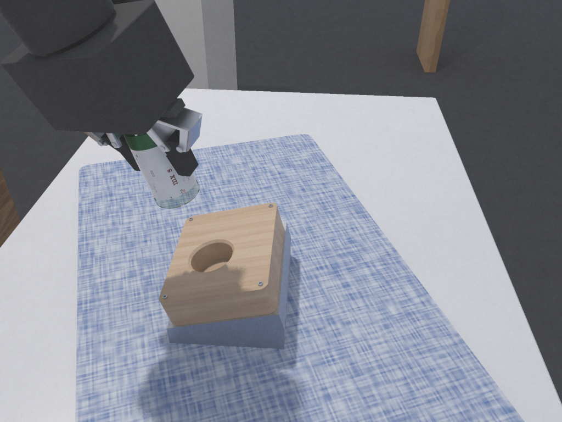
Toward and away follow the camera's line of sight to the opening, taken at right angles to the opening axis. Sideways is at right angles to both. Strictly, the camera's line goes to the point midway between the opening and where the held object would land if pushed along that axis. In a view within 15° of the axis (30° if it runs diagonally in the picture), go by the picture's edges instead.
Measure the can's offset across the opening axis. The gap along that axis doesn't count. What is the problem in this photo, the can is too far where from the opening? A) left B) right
A

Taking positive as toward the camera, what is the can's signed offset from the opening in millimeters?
+3.3 mm
